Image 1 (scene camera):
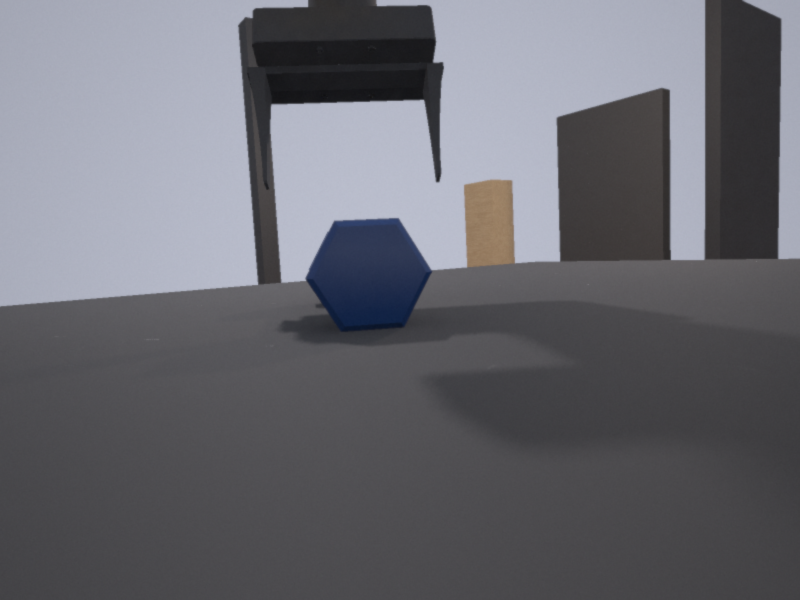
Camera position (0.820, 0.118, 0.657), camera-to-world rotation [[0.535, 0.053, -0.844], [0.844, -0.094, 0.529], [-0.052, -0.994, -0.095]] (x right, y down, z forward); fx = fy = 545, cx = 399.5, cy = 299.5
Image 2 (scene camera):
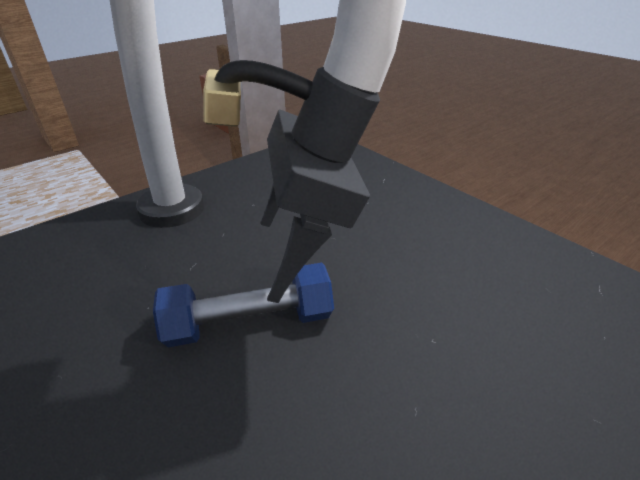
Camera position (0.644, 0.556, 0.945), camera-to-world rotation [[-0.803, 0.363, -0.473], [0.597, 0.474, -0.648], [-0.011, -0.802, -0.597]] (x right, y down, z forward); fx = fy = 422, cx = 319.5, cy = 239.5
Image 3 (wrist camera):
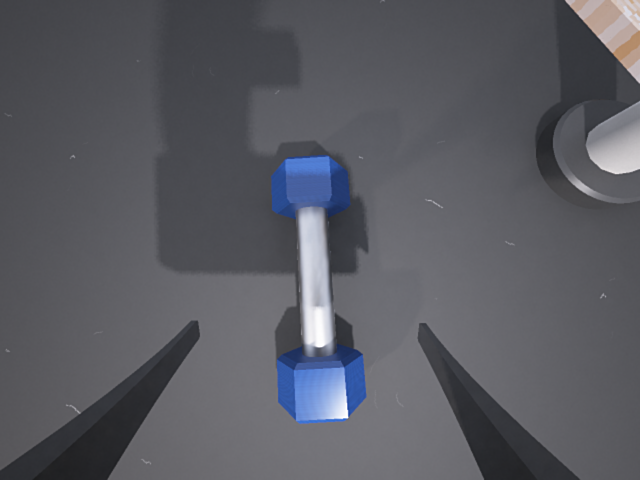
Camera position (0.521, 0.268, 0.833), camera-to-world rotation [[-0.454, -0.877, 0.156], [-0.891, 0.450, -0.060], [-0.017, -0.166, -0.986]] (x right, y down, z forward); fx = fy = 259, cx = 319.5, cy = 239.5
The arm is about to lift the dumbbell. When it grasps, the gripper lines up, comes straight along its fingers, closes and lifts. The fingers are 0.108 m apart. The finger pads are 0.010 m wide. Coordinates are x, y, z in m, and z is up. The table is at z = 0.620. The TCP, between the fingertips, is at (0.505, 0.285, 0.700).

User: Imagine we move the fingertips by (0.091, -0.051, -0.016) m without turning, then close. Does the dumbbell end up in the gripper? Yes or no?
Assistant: No
